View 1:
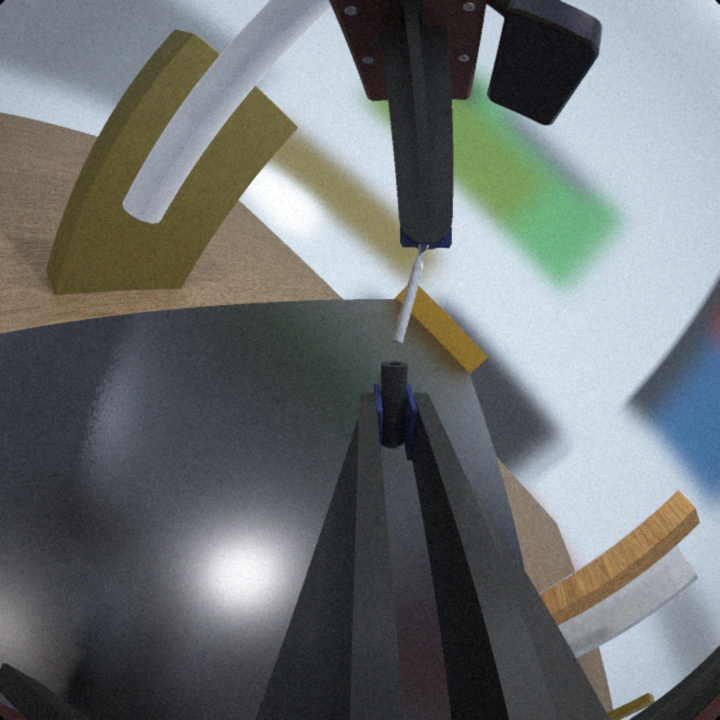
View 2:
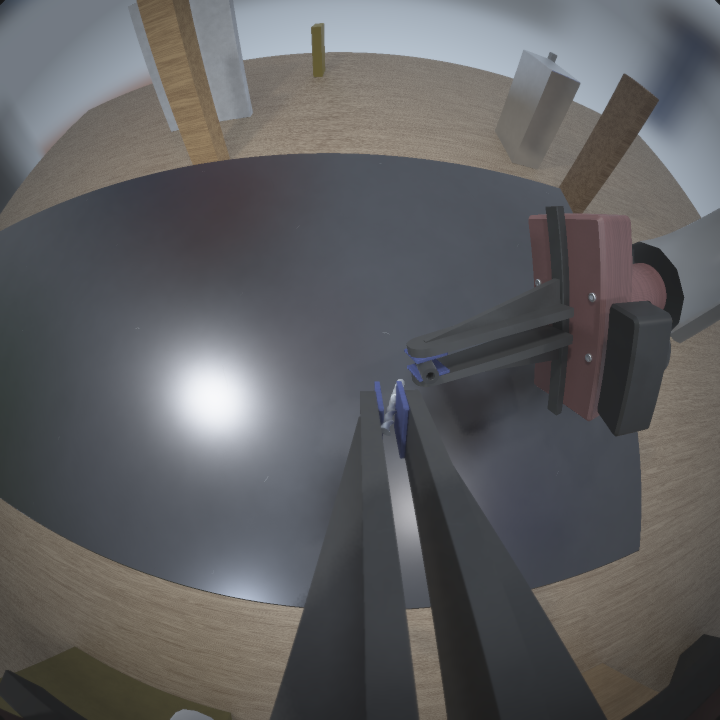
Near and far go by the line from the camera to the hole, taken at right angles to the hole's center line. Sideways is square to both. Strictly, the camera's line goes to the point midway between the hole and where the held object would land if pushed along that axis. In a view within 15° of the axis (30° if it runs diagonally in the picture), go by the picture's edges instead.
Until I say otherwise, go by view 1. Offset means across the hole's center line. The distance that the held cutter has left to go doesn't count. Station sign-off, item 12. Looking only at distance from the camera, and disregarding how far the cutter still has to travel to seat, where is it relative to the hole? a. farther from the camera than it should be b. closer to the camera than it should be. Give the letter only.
a
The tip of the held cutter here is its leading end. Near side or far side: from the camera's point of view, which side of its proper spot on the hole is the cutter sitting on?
Far side
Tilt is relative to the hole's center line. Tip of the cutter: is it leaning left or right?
Left.
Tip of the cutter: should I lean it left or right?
Right.
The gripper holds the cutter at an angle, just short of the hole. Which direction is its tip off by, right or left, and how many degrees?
Left, 14 degrees
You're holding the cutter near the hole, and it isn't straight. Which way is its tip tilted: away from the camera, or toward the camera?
toward
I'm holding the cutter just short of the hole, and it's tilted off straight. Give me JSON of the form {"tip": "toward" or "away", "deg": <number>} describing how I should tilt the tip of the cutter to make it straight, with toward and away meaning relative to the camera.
{"tip": "away", "deg": 11}
